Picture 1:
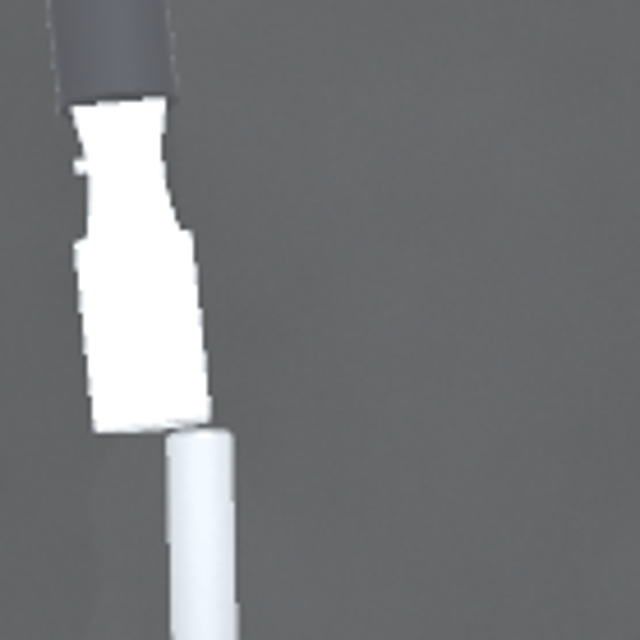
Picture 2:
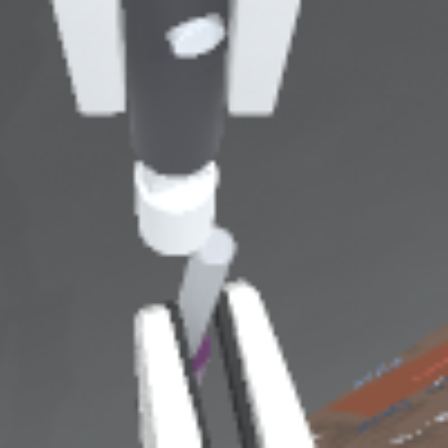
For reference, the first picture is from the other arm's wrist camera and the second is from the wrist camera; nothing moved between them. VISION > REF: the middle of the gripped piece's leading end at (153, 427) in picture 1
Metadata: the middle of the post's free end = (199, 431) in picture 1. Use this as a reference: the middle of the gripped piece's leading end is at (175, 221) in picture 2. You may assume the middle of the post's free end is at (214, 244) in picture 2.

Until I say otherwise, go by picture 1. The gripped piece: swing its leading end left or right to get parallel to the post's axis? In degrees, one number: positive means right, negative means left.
-5
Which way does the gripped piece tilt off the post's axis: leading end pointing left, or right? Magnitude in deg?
right, 5°
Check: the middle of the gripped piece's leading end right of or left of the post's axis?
left
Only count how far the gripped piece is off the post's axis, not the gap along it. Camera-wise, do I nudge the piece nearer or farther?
nearer
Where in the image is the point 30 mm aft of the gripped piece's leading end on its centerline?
(119, 112)
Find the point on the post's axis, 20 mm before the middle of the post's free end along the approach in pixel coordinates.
(193, 213)
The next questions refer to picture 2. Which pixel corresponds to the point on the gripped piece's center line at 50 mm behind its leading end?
(176, 67)
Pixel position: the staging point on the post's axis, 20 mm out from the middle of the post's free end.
(231, 194)
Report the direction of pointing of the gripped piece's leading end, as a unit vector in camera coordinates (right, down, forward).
[0.00, 0.36, 0.93]
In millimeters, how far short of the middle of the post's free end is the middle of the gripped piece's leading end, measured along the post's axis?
0.6 mm
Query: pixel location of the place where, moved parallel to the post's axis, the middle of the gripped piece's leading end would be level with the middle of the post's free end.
(175, 222)
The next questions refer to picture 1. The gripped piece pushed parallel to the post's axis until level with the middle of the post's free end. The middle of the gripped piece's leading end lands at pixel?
(153, 433)
